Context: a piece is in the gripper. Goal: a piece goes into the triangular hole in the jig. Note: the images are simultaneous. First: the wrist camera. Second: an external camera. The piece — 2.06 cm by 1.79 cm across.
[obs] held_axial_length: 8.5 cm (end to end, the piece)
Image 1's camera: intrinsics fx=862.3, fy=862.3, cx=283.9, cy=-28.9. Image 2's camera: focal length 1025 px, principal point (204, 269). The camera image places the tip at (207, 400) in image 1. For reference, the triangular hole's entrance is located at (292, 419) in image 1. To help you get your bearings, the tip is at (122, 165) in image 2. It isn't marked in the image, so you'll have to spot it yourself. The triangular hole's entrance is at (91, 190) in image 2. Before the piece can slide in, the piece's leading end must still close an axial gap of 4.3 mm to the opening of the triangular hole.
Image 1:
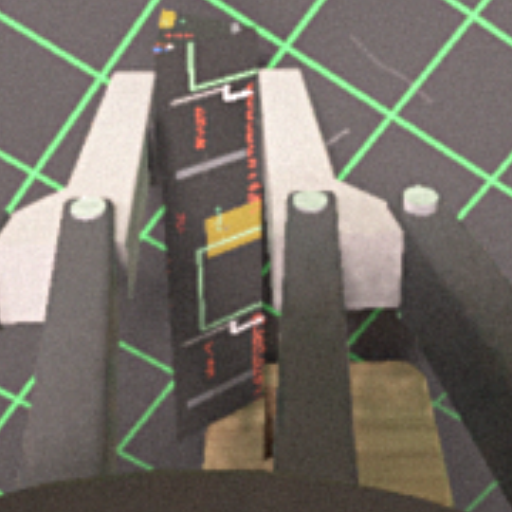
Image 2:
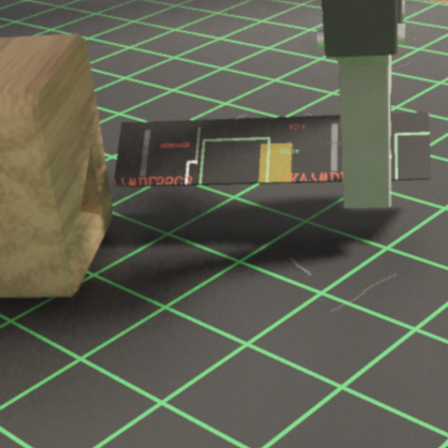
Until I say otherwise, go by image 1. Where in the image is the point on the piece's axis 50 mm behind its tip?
(198, 194)
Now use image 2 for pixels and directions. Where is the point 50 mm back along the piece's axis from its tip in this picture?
(300, 160)
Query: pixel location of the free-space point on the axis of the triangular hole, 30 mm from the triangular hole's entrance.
(202, 187)
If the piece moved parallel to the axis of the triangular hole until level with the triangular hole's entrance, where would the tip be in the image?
(107, 165)
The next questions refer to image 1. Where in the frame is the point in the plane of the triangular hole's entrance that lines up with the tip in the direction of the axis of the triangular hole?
(208, 417)
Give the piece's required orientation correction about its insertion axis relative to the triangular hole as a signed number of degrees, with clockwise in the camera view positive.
3.1°
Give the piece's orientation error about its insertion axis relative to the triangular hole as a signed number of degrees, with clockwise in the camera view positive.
-3.1°
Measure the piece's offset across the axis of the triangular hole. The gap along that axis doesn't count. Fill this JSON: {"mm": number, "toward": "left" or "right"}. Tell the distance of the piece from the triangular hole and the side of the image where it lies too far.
{"mm": 17.9, "toward": "left"}
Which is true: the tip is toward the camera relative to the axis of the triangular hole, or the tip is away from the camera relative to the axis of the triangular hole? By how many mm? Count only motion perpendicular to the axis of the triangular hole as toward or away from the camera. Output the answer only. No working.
away, 1.9 mm
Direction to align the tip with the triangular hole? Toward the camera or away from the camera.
toward
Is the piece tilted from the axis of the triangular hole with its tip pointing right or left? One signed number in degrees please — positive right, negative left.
-0.3
